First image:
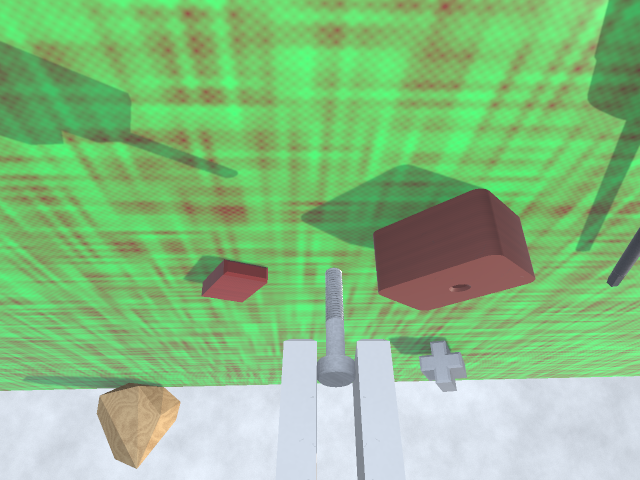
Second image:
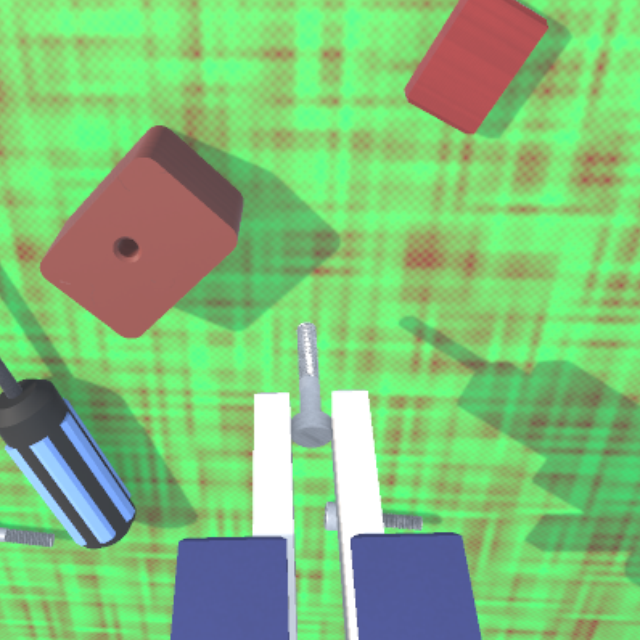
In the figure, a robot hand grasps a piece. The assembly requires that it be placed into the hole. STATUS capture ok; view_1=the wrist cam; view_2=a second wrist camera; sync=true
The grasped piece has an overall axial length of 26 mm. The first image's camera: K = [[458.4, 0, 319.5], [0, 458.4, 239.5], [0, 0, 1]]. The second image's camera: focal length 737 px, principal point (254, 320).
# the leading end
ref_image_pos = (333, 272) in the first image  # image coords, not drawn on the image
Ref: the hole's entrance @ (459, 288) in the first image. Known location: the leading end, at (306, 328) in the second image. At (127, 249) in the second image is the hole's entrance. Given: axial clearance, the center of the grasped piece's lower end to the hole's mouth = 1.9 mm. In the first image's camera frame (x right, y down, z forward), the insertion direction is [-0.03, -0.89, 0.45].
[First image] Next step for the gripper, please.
Swing the piece's back end 15° to the far side, pivoting on its leading end. Move the piece 30 mm right and 25 mm to the far side. Then guide it straight in.
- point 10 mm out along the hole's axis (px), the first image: (466, 324)
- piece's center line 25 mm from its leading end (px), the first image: (336, 373)
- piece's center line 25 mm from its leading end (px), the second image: (311, 431)
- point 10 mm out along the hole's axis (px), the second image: (116, 274)
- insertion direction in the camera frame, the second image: [0.06, -0.54, 0.84]
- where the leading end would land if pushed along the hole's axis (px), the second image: (306, 323)
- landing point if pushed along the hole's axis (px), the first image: (333, 264)

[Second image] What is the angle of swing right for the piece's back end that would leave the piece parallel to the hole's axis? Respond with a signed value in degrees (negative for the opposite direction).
-5
